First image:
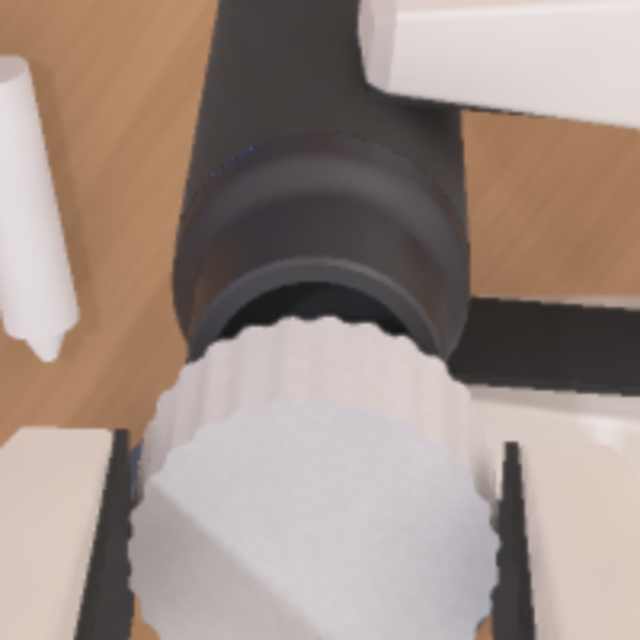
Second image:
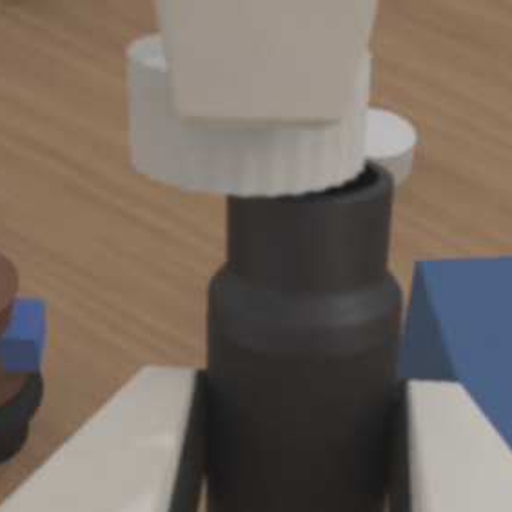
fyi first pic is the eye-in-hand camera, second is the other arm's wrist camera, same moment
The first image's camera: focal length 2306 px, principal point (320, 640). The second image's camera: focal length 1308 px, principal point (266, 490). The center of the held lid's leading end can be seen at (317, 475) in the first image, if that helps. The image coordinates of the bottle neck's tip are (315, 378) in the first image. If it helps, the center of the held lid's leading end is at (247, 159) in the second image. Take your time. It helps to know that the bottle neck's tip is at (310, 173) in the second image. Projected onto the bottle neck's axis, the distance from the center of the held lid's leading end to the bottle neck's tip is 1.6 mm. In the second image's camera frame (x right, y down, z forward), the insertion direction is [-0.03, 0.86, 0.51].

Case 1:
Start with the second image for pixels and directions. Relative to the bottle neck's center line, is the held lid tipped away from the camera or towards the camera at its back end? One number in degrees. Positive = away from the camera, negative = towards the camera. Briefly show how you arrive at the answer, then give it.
If it were straight, the held lid would be seen about 74° from end-on
It's seen about 74° from end-on
Its back end leans 74 - 74 = 0°
Final answer: 0
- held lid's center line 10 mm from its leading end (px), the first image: (313, 548)
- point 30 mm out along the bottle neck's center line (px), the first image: (302, 611)
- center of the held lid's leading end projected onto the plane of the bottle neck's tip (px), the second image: (247, 173)
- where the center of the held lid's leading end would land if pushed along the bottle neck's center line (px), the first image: (318, 464)
